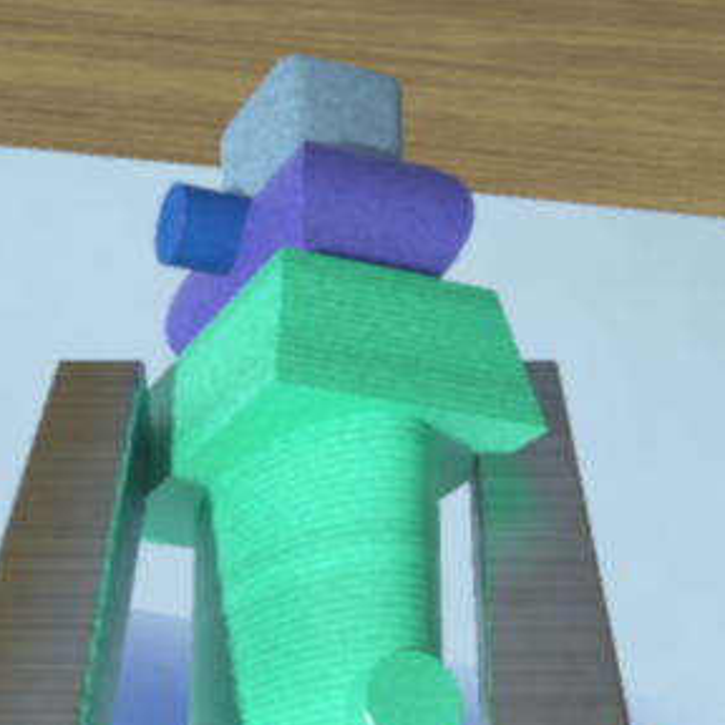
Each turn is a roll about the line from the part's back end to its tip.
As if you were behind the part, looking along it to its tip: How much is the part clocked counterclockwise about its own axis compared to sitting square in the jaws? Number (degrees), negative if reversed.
-25.8

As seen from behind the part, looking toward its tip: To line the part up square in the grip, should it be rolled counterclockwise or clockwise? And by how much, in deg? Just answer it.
25.8° counterclockwise

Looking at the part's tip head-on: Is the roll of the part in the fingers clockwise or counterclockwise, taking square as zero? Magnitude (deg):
25.8° counterclockwise
